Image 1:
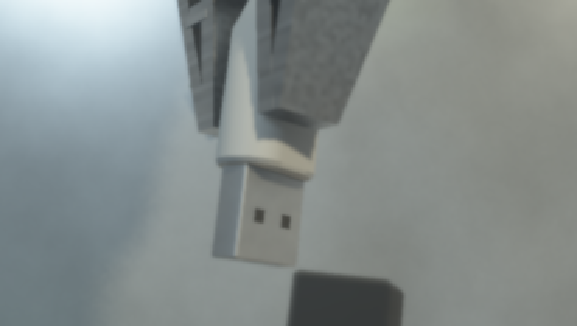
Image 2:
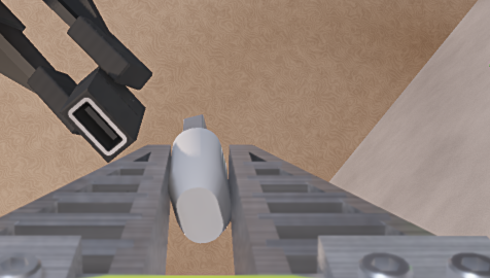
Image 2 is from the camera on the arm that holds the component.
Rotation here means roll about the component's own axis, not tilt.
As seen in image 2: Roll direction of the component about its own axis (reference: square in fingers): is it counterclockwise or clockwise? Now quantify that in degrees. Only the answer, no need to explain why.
Counterclockwise, 15°

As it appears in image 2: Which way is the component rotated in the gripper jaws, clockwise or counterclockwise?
Counterclockwise

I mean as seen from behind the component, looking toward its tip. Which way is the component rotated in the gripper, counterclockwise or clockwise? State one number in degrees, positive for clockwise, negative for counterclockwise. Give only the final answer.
-15
